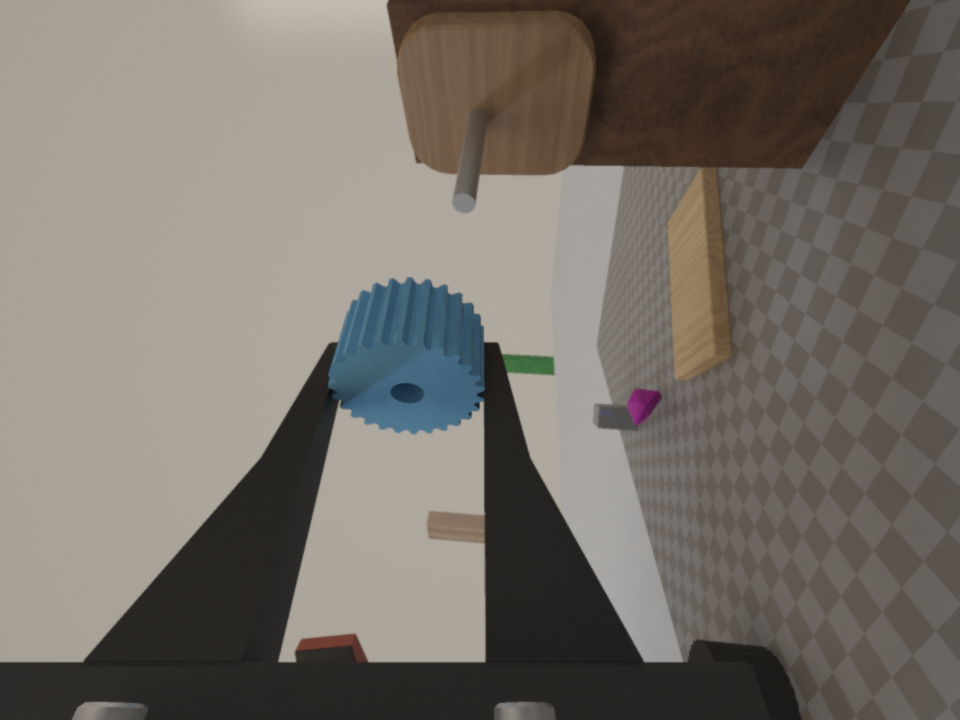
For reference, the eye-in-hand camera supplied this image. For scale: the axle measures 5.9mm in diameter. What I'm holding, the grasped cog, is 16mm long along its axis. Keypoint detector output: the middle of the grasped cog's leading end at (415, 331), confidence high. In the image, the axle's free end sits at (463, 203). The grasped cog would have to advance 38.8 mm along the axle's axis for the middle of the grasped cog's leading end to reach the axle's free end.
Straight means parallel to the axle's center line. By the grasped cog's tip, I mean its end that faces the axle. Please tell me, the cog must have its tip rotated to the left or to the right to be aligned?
To the right.

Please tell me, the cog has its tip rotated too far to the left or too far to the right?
Too far to the left.
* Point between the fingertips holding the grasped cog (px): (415, 347)

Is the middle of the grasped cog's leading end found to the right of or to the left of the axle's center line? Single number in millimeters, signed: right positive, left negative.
-5.3

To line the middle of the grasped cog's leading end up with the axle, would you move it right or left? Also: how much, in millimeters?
Right, 5.3 mm
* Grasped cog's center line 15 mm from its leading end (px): (408, 389)
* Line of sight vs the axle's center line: 39°
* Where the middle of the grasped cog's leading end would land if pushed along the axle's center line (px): (441, 207)
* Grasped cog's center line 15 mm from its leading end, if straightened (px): (402, 396)

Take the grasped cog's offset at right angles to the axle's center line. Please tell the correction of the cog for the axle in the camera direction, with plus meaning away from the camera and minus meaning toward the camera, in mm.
-2.8 mm

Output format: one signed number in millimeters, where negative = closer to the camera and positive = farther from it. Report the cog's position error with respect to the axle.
2.8
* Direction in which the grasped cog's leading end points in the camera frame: [0.00, -0.75, 0.66]

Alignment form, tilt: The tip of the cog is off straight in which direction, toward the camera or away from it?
The tip is off straight by 10° away from the camera.

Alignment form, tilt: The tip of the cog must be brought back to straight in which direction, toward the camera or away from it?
The tip must be brought back 10° toward the camera.
